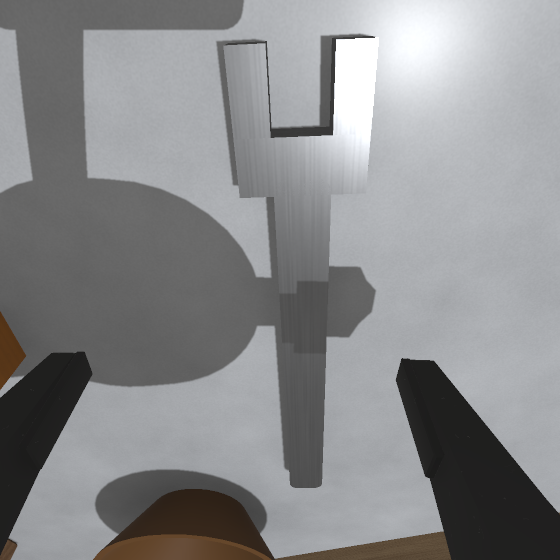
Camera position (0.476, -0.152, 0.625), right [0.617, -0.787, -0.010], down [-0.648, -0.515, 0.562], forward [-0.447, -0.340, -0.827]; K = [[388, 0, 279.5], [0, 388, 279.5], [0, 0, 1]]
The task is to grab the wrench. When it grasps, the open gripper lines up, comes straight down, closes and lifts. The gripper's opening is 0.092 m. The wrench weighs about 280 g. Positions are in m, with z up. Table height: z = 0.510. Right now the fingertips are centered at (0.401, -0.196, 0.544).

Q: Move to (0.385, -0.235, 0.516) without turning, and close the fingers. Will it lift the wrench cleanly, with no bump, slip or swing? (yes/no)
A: yes
